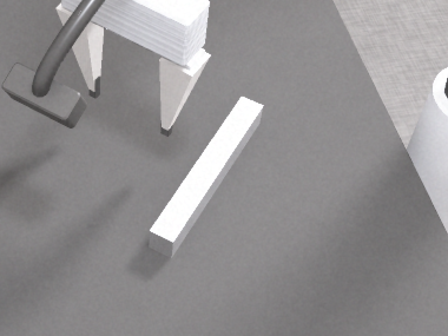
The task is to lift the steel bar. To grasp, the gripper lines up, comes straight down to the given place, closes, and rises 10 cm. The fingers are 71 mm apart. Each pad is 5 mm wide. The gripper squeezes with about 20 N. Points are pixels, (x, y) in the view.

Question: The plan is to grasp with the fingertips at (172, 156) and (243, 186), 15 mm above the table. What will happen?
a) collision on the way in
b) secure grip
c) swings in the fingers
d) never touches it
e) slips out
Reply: b
